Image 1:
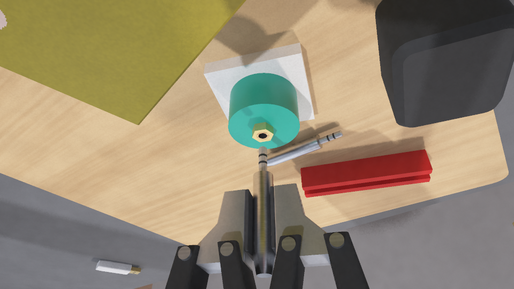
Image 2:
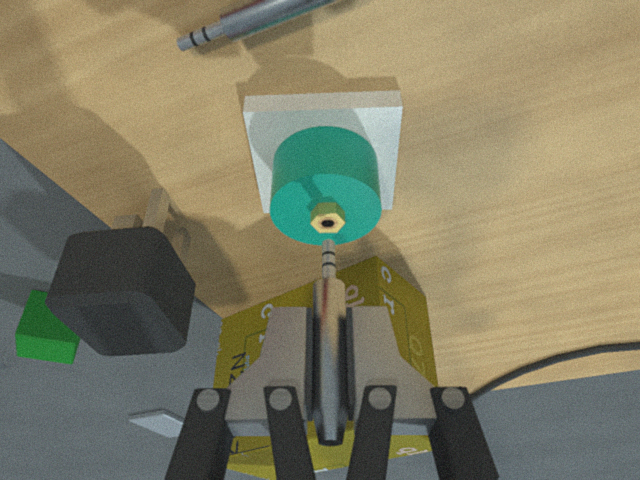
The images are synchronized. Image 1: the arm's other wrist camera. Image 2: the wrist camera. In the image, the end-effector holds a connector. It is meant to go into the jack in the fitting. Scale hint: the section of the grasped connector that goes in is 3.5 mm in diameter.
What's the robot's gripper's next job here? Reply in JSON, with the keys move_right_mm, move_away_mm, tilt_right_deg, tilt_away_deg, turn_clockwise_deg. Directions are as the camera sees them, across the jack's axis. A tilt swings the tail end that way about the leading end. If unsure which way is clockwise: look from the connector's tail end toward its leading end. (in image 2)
{"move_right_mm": -0.1, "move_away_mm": 0.0, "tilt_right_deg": 0, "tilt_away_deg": 0, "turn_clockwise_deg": 0}
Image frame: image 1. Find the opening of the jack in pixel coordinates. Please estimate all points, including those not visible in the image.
[262, 135]
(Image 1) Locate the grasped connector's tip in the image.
[262, 147]
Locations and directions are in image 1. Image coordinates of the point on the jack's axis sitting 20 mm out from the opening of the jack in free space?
[263, 175]
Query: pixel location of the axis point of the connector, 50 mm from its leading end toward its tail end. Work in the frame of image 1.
[264, 267]
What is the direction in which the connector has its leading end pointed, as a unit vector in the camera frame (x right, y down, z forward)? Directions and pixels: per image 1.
[0.00, -0.80, 0.60]
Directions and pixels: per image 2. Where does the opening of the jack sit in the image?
[327, 223]
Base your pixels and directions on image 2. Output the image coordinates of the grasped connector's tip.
[328, 241]
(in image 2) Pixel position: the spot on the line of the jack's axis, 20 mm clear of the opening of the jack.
[328, 284]
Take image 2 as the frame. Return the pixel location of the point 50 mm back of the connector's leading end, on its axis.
[330, 429]
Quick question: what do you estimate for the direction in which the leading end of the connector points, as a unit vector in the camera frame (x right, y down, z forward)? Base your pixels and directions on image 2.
[0.00, -0.81, 0.59]
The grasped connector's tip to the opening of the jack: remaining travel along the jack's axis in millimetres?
6.4 mm
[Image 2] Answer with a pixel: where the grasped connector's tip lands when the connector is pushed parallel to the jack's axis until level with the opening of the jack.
[328, 223]
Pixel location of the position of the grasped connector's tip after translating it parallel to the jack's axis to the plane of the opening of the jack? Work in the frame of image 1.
[262, 135]
